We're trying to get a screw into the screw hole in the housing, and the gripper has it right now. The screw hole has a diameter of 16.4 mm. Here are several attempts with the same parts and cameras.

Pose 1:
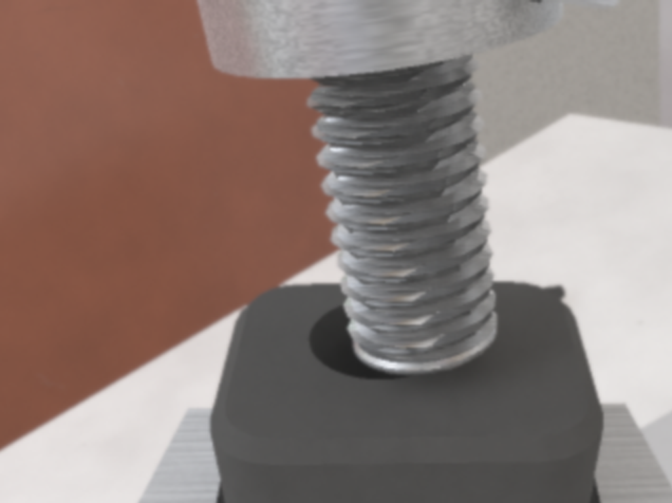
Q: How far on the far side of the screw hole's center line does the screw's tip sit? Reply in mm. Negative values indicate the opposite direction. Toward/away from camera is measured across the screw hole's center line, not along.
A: -3.2

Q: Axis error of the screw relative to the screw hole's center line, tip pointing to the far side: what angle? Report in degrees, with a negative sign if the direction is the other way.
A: -6

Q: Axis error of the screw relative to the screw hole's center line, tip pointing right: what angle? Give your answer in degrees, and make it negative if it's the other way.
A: 7
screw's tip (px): (425, 339)
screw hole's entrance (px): (382, 335)
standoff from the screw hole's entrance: 1.6 mm

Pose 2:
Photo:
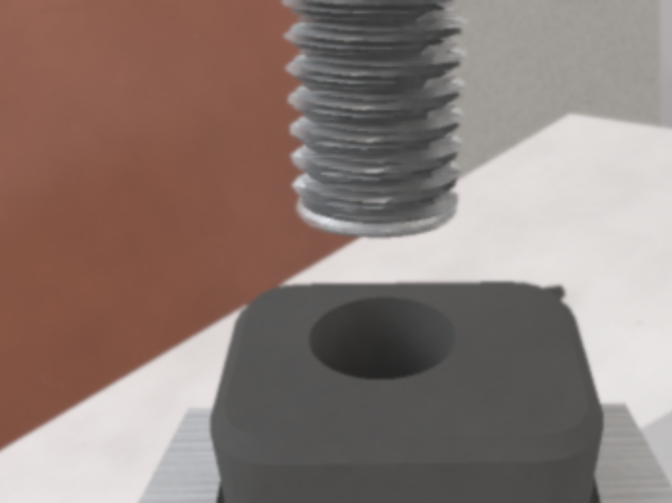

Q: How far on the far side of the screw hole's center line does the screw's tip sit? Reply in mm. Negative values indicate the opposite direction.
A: -2.8

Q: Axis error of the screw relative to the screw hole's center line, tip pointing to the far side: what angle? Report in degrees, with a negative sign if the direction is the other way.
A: -8

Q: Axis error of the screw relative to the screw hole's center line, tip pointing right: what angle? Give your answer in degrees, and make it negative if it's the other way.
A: -2
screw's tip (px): (377, 212)
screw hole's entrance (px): (382, 335)
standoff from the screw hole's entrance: 16.1 mm

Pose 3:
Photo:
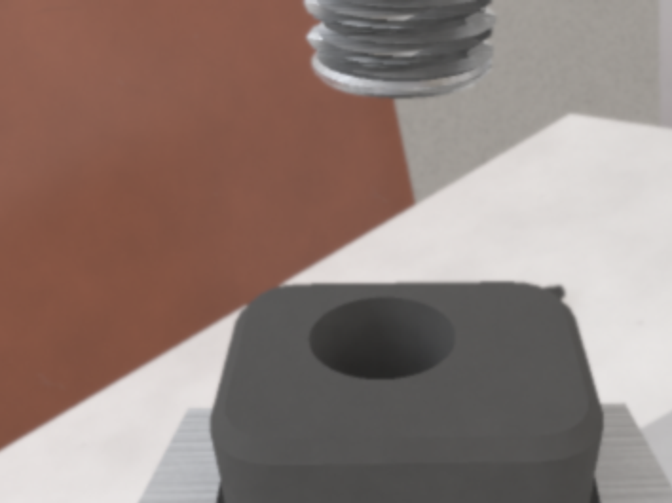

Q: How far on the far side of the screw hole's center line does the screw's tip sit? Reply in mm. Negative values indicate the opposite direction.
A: -3.0

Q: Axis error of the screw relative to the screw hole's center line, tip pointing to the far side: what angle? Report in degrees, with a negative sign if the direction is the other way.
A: 0

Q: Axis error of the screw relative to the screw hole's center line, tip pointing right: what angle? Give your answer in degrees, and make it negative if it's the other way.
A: 0
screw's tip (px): (402, 68)
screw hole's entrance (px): (382, 335)
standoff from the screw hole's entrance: 29.4 mm

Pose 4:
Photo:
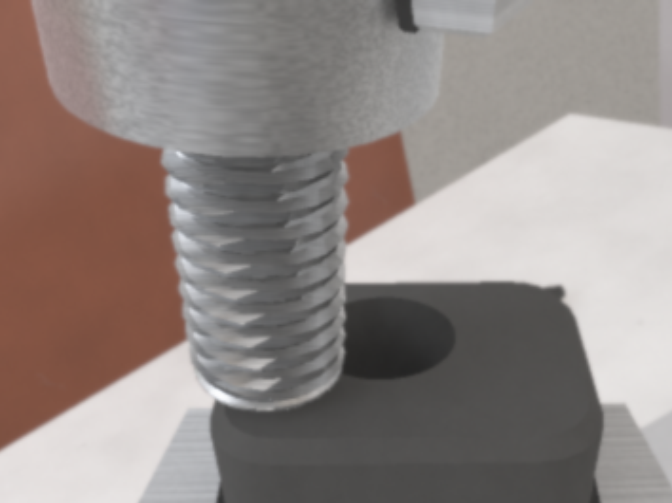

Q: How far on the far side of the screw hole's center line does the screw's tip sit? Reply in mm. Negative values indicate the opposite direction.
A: -5.2

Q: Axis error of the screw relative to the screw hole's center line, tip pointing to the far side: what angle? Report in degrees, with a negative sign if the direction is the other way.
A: 3

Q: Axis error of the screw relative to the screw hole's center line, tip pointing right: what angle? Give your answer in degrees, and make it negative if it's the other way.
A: -4
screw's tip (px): (268, 366)
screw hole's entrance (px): (382, 335)
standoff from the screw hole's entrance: 0.8 mm

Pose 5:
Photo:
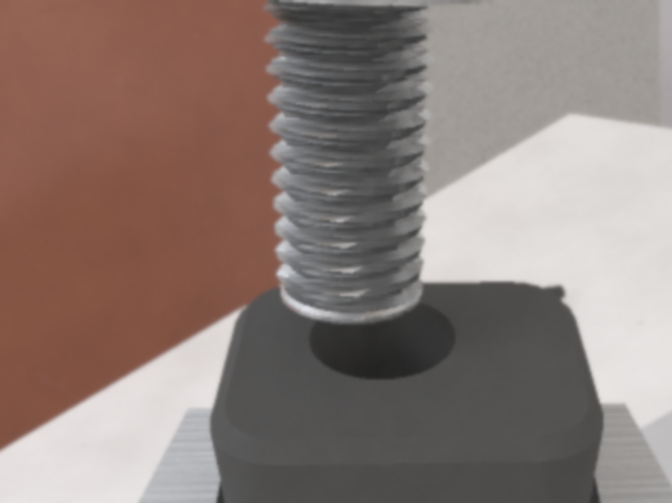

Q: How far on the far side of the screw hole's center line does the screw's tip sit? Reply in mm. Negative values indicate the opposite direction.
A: 2.0

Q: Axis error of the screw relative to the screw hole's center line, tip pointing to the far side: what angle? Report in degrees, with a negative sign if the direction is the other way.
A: -8

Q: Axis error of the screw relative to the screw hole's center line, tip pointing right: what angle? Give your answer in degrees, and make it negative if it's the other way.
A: -3
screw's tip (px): (351, 296)
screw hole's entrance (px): (382, 335)
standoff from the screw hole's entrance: 4.0 mm
